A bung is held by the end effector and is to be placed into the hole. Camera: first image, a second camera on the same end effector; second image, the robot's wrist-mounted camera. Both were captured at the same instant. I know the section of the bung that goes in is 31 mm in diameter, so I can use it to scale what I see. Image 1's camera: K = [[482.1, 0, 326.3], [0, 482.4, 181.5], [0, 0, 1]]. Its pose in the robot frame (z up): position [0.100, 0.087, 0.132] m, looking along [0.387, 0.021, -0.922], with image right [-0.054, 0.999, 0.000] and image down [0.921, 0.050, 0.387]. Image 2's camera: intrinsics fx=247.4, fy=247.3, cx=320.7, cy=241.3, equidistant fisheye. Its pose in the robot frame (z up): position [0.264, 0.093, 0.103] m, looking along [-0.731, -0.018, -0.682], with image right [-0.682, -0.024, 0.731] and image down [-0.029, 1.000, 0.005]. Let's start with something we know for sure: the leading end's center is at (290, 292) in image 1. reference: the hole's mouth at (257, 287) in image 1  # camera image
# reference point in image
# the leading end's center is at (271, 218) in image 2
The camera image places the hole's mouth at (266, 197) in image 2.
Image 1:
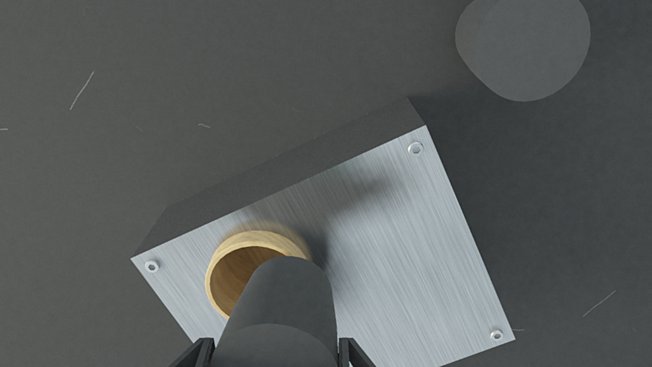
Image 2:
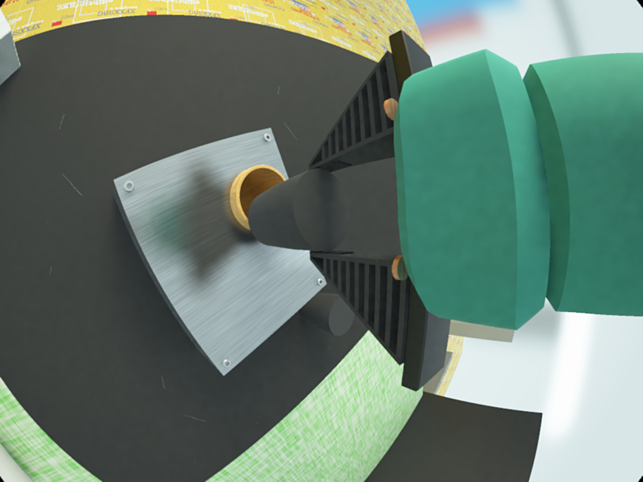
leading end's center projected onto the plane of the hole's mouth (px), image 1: (291, 285)
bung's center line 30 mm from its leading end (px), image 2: (314, 211)
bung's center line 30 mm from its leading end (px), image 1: (277, 359)
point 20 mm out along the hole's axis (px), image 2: (291, 191)
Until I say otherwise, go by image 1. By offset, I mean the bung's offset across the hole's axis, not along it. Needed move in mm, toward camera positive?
-2.6 mm
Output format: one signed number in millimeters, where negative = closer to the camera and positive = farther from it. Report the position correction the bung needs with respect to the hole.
2.6
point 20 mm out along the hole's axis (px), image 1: (248, 327)
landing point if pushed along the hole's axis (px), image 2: (267, 219)
